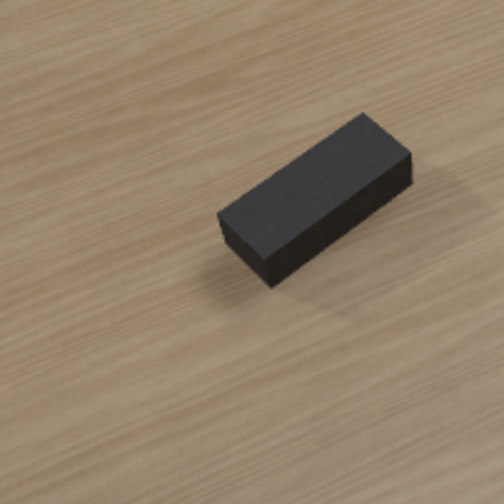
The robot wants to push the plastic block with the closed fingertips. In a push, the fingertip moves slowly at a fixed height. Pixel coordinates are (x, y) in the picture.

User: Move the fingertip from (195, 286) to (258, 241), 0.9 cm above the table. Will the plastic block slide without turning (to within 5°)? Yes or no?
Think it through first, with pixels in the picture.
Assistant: In the picture, it goes mostly right.
The center of mass is at (318, 198).
The push's line passes through the center of mass.
Pushing right, through the center of mass, slides it with almost no turn.
Answer: Yes
